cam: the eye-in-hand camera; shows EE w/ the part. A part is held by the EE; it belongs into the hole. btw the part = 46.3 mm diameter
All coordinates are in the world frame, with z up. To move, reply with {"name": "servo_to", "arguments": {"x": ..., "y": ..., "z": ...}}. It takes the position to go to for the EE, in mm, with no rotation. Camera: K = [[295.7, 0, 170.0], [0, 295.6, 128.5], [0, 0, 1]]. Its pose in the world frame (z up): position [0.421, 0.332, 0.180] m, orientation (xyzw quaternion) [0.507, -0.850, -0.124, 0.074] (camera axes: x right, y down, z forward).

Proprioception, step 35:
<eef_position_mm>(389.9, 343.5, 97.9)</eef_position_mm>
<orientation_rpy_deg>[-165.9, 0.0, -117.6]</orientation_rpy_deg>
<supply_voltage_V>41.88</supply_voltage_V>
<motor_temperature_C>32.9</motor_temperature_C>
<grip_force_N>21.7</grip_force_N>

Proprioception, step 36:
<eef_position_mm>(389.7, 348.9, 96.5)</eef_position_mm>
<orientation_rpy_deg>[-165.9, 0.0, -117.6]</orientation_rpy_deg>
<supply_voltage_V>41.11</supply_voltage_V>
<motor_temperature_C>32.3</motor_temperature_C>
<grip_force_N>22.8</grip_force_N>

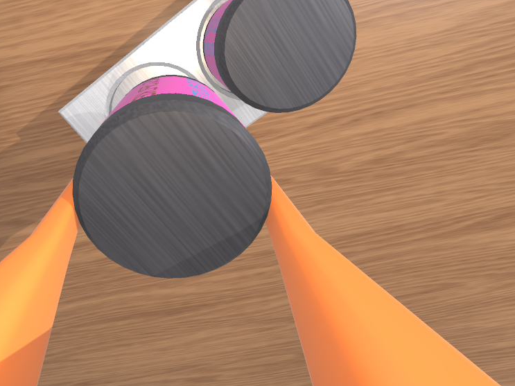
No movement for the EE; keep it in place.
{"name": "servo_to", "arguments": {"x": 389.7, "y": 348.9, "z": 96.5}}

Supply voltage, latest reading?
41.11 V
